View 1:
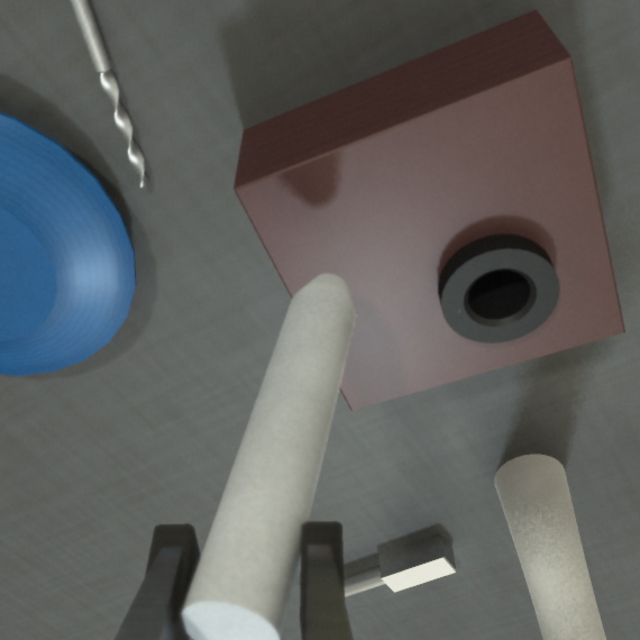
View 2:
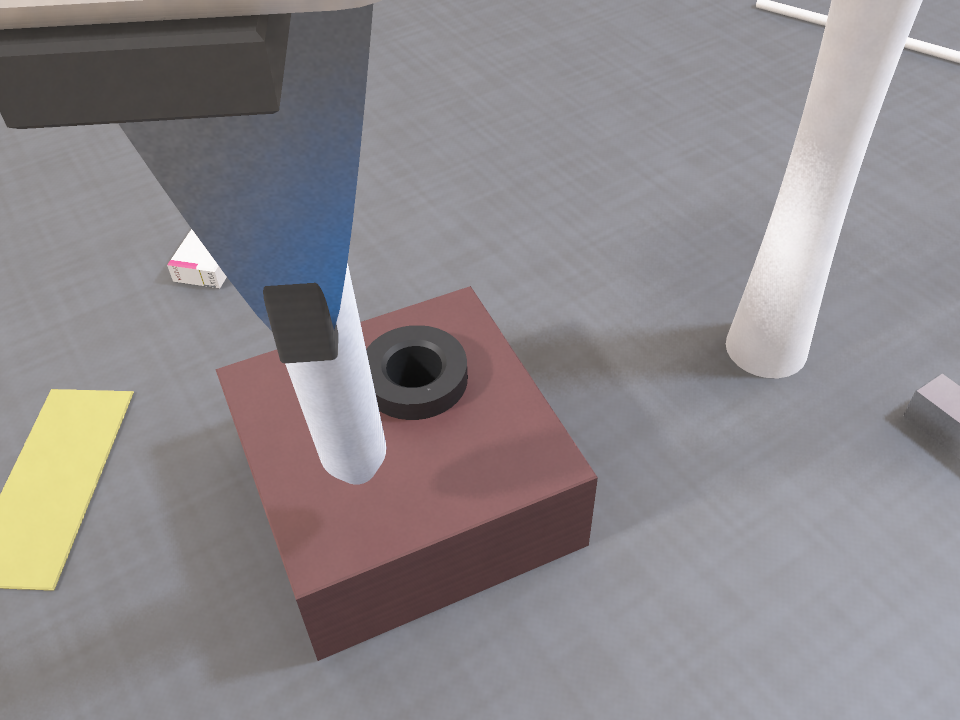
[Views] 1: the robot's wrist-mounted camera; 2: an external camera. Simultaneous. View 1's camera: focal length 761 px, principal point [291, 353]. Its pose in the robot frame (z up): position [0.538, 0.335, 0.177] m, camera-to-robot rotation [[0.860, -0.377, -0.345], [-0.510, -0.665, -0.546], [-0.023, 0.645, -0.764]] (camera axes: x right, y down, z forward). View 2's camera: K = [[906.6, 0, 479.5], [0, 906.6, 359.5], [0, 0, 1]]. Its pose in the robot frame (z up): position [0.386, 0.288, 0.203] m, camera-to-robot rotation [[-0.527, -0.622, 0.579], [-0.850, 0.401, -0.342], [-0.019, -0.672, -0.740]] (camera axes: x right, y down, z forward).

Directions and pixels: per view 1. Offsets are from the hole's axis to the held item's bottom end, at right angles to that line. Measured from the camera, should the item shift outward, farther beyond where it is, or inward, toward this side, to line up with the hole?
Outward
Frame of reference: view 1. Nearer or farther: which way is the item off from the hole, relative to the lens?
Nearer
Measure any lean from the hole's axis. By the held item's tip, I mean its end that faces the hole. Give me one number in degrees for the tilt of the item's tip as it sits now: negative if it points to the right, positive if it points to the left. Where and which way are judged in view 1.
-10°
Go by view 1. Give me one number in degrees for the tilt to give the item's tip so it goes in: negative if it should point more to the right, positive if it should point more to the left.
+10°
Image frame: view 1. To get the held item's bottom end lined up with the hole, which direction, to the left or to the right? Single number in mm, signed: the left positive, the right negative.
-35.4
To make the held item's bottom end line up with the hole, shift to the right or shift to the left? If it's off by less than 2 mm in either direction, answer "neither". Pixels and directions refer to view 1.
Right
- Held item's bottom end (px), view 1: [329, 289]
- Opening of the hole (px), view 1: [499, 298]
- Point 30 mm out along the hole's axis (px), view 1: [528, 388]
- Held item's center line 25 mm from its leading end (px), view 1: [306, 368]
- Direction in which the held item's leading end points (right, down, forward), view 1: [0.21, -0.64, 0.74]
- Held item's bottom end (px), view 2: [357, 467]
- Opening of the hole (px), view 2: [413, 363]
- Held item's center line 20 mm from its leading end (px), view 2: [345, 422]
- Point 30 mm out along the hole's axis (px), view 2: [403, 273]
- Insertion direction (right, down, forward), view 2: [0.02, 0.67, 0.74]
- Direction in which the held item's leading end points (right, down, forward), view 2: [0.01, 0.53, 0.85]
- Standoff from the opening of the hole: 11.2 mm
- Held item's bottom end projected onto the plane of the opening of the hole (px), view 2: [363, 496]
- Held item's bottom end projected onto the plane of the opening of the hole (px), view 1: [328, 259]
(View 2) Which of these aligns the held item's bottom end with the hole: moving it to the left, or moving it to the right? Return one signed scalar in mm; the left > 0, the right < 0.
-15.9
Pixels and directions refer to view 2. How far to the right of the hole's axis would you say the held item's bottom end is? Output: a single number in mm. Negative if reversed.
-15.9
